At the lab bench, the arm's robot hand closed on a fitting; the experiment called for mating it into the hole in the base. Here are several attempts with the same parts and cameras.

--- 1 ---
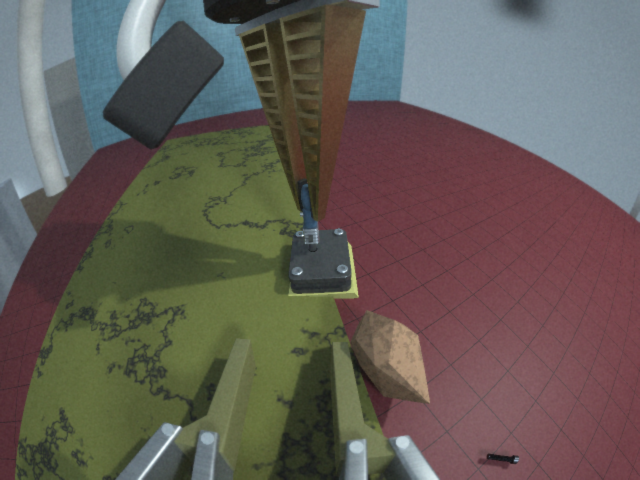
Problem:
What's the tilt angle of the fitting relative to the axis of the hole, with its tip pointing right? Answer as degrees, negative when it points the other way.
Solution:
0
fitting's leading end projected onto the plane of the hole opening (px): [313, 249]
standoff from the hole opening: 0.1 mm

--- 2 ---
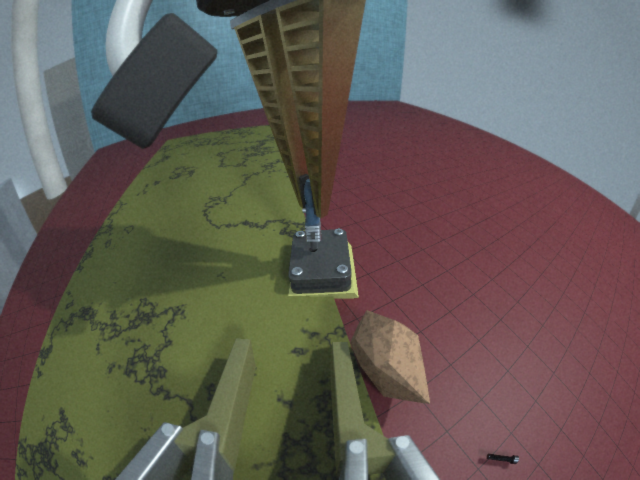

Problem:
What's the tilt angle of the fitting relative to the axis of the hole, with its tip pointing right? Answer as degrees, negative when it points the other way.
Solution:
-2
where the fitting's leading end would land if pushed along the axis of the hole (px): [315, 252]
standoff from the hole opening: 4.5 mm
